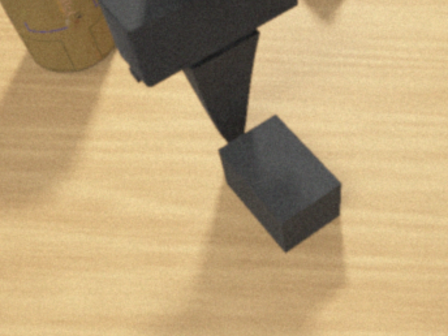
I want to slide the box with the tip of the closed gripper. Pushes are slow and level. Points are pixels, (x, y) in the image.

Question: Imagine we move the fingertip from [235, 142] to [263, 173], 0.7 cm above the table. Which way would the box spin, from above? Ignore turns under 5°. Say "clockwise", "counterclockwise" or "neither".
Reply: neither
